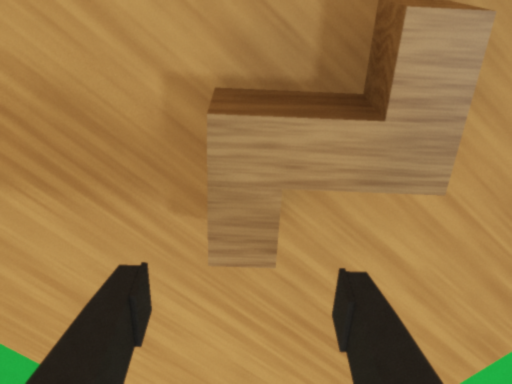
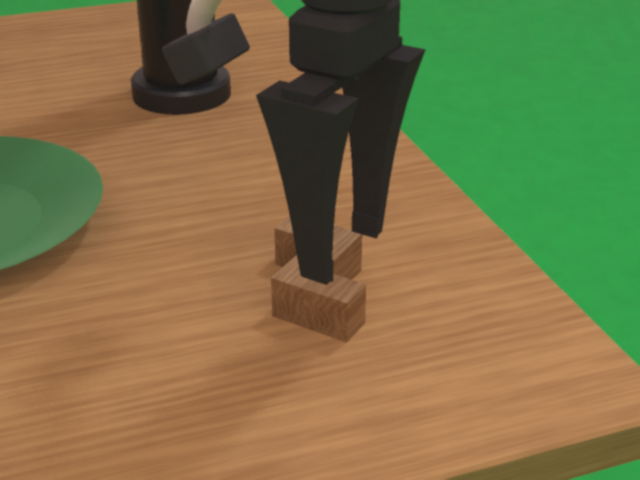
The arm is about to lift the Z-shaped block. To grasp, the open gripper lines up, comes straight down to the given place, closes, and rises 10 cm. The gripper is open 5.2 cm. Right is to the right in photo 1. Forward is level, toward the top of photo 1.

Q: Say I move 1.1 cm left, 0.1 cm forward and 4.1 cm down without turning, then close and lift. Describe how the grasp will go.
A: It's held firmly, and lifts cleanly.

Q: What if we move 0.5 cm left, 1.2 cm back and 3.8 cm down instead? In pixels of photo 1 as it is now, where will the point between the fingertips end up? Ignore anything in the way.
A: (231, 247)

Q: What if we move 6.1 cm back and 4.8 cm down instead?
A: (247, 324)

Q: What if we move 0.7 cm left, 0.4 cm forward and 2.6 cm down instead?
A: (223, 227)

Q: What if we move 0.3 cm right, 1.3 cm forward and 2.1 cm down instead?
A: (252, 210)

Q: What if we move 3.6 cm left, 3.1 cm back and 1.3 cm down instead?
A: (138, 334)

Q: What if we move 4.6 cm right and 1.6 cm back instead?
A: (398, 331)
